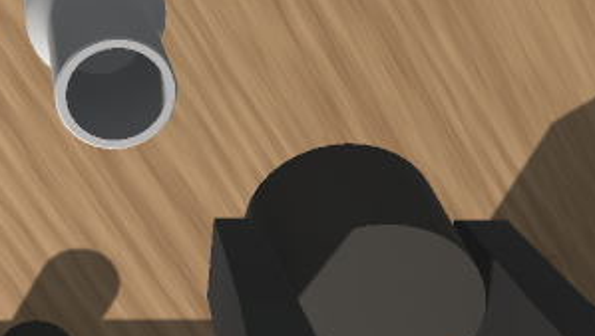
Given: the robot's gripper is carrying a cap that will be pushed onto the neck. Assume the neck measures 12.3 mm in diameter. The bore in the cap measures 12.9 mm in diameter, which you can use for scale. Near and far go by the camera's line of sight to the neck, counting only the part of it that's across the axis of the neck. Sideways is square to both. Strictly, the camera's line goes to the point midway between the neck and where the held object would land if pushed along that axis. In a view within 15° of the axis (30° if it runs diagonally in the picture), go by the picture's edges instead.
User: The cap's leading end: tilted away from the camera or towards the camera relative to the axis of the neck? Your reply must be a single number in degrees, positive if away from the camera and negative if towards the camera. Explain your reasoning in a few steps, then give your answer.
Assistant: If it were straight, the cap would be seen about 34° from end-on
It's seen about 38° from end-on
Its tail end leans 38 - 34 = 4° away from the camera, so its leading end points towards the camera
Answer: -4
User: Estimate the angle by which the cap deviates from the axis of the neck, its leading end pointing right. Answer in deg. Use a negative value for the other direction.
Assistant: +5
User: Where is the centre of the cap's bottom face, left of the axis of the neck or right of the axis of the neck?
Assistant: Right
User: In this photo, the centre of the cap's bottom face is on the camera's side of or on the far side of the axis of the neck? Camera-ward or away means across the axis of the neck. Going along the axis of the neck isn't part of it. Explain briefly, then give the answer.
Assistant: Leading end at (338, 222), neck at (116, 94)
Gap along the axis ≈ 14.7 mm
Pushed straight on, it lands at (294, 148)
Its miss has a component of 117.1 px away from the camera
Scale that way ≈ 8.97 px/mm
Offset = 117.1 / 8.97 = 13.1 mm
Answer: Far side
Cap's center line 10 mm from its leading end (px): (368, 296)
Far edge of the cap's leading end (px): (366, 291)
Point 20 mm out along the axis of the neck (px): (141, 191)
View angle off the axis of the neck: 24°
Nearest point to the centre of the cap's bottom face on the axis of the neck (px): (133, 162)
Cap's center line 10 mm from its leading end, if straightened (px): (376, 286)
